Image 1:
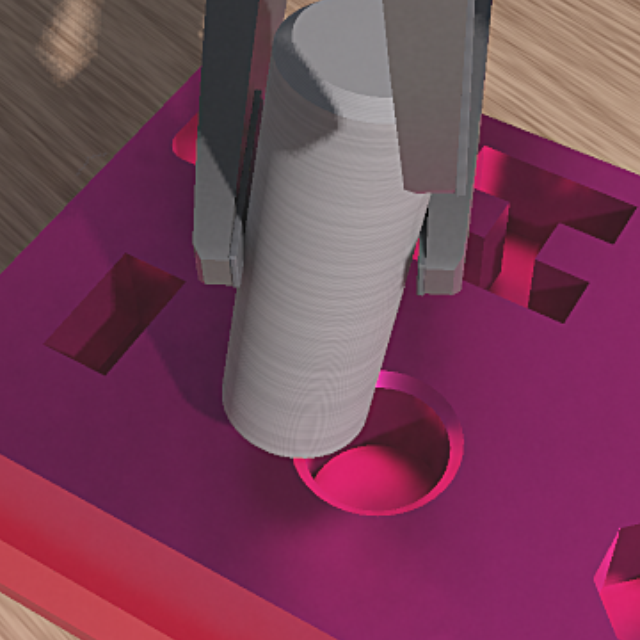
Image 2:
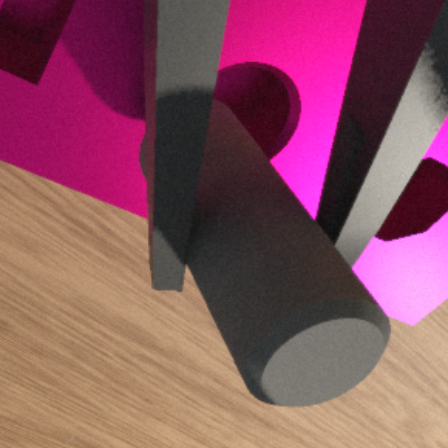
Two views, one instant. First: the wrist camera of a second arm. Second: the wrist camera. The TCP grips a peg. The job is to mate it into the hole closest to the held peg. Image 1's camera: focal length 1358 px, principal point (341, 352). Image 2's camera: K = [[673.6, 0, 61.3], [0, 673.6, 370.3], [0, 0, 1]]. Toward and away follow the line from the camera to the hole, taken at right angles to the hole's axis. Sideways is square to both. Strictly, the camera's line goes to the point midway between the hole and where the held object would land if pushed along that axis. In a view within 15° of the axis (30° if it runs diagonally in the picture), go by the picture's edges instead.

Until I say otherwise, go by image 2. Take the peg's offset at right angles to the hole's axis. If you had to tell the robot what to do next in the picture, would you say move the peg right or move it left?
I'd say move it right.

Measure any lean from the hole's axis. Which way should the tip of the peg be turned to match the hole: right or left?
Right

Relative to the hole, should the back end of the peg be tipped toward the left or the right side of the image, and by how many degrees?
Toward the left side, 10 degrees

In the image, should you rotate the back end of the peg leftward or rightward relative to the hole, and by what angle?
Leftward, 10°
